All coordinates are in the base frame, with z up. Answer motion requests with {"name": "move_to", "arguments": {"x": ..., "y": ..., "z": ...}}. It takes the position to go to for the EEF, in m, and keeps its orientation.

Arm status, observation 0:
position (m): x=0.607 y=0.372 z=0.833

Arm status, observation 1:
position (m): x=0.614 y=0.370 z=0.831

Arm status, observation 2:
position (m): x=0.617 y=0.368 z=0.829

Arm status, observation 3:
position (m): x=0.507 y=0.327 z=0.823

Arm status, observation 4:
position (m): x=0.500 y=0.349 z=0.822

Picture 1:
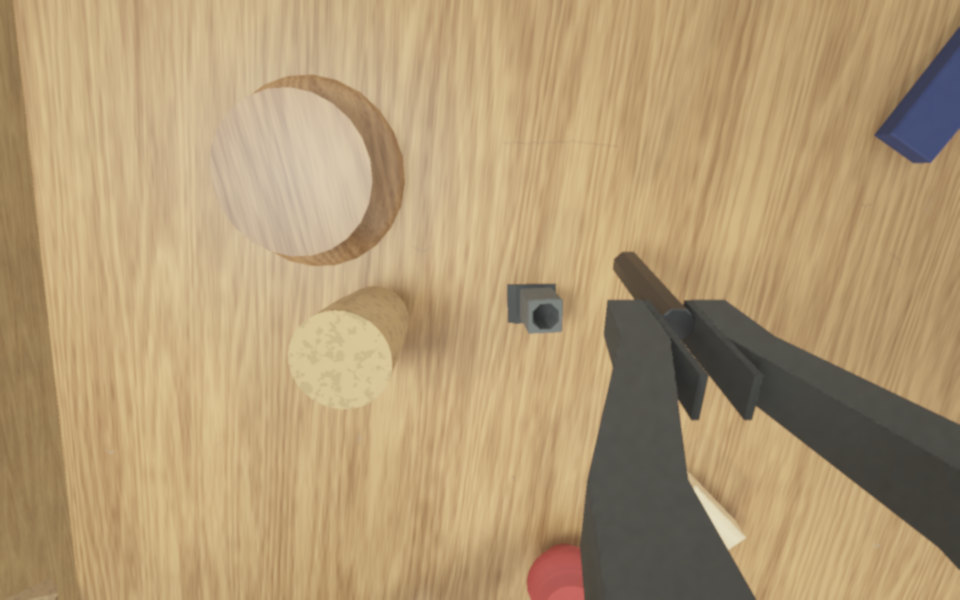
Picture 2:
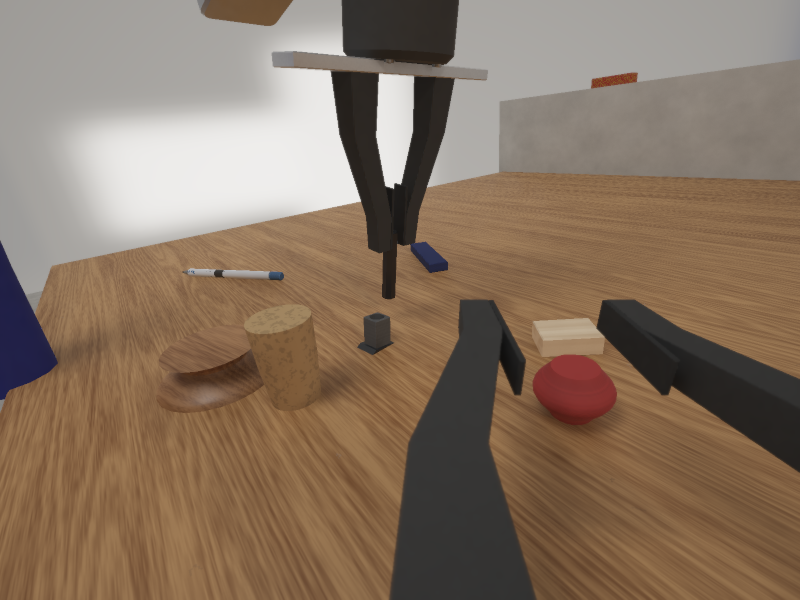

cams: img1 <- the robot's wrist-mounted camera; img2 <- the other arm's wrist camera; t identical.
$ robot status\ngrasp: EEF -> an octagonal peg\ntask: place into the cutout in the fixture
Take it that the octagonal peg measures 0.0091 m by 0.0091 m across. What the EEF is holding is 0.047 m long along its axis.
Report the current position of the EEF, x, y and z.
x=0.500 y=0.349 z=0.822
